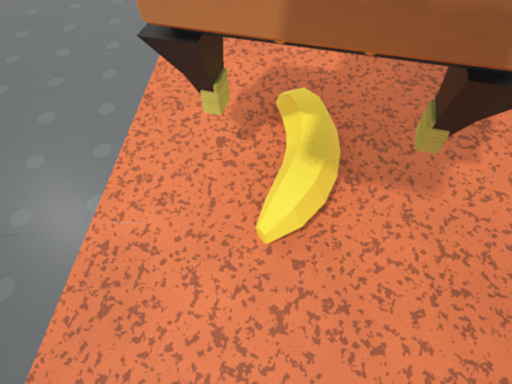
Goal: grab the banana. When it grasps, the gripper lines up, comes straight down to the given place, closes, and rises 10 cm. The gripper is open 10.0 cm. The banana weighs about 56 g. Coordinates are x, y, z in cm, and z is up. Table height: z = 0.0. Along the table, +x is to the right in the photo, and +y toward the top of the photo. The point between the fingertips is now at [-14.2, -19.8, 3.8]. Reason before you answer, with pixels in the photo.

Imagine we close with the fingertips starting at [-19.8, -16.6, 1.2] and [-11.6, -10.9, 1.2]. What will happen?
Open fingertips: [219, 121] and [333, 65]
Their height above the table: 1.2 cm
Way in: clear.
The fingers overlap it by 0.3 cm from their tips.
They meet a corner or a slope.
That's too steep for friction to hold.
Answer: It slips out of the fingers as they lift.
